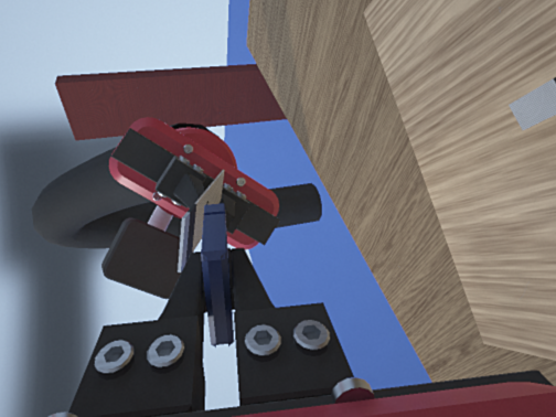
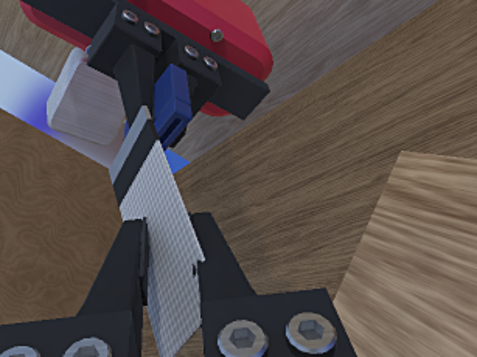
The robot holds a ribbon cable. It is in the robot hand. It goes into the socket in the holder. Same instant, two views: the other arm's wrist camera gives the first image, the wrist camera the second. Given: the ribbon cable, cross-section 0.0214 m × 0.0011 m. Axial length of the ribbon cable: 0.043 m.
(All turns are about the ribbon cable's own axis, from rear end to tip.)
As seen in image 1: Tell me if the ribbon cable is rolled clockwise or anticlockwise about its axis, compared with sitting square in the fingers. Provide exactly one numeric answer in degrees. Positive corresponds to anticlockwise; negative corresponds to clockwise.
29
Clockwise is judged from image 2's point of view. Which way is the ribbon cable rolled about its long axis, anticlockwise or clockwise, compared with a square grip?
clockwise
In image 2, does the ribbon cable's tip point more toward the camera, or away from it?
away
